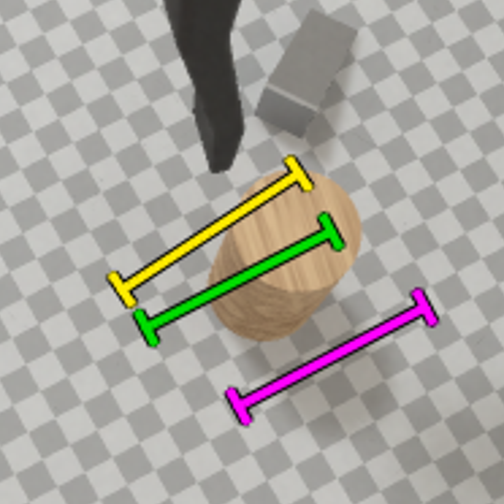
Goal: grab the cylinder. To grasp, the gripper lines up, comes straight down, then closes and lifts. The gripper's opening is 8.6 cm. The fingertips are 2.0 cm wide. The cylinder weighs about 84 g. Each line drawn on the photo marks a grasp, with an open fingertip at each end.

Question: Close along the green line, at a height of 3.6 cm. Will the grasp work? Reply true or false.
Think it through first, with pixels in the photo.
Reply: Open fingertips: [146, 327] and [331, 231]
Way in: clear.
The fingers overlap it by 4.2 cm from their tips.
Width at the pads: 4.7 cm
Once gripped, the pads press on it head-on.
Weight: about 84 g
Center of mass: [278, 261], 0.1 cm horizontally from the middle of where it's gripped
The pads can hold that.
Answer: true
